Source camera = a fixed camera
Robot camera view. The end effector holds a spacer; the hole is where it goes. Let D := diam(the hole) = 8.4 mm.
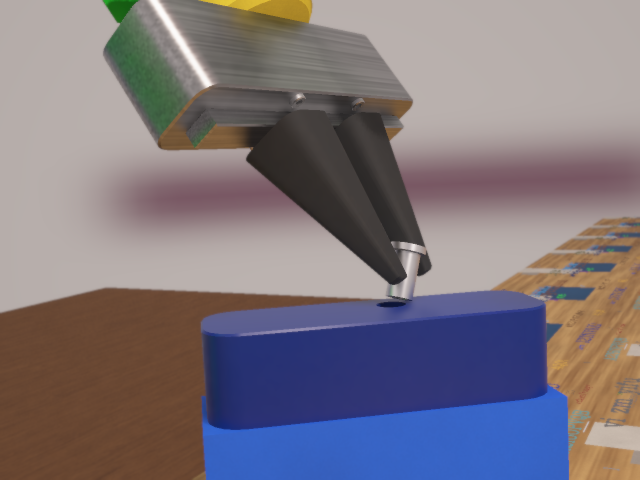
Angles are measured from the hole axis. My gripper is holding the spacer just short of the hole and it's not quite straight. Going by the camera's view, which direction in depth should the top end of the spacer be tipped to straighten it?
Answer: Toward the camera

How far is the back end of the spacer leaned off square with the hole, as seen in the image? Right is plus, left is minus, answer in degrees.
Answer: 12.9°

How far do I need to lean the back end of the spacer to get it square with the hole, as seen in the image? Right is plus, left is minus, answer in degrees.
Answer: -12.9°

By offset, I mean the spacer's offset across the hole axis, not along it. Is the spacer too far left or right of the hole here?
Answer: right

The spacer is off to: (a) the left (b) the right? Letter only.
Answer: b

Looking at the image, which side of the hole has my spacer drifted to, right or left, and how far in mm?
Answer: Right, 2.4 mm
